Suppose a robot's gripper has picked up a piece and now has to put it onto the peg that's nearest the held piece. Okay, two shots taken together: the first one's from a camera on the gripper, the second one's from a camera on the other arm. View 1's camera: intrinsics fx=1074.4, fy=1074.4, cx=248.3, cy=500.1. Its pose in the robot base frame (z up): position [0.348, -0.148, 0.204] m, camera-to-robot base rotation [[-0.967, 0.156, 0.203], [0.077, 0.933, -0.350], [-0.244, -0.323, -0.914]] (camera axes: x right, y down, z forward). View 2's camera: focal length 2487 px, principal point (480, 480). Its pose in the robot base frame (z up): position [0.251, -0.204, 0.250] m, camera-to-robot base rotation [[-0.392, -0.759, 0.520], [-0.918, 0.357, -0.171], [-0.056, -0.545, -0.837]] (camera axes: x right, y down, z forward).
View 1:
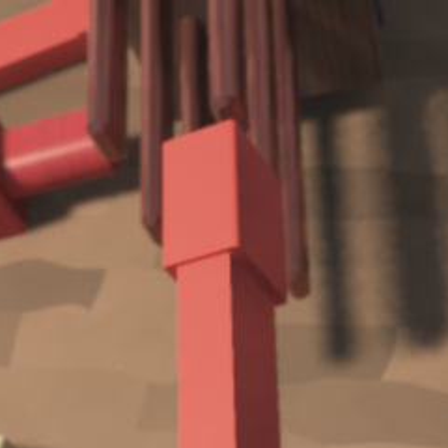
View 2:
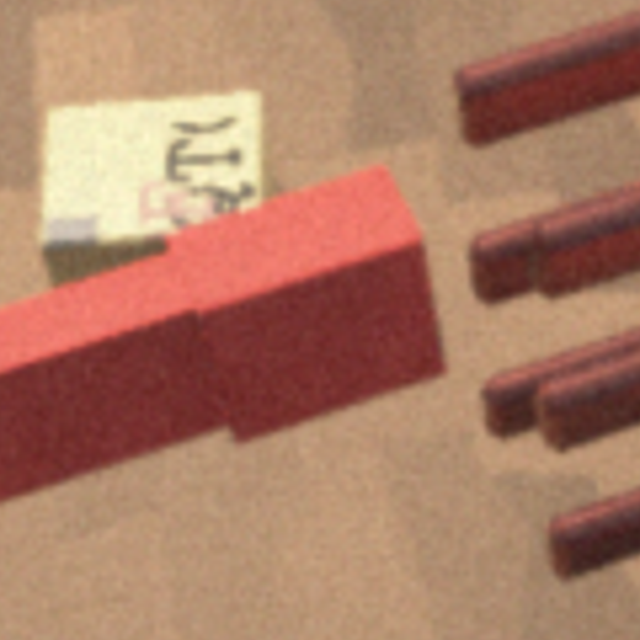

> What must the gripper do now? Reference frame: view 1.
Roll the piece 11° clockwise, as seen from its back end. Move the piece 0.0010 m right and 0.0041 m farther from the camera. Then push it straight on.
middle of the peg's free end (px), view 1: (230, 123)
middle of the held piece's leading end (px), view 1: (224, 164)
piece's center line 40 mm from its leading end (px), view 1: (232, 438)
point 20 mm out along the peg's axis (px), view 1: (234, 244)
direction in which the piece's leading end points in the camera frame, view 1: [-0.03, -0.94, 0.34]
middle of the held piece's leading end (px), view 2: (416, 270)
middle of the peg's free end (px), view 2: (532, 264)
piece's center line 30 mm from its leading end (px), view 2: (68, 385)
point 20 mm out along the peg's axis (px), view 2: (308, 338)
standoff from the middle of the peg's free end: 0.0100 m
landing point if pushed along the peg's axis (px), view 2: (530, 233)
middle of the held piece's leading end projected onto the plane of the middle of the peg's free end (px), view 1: (222, 103)
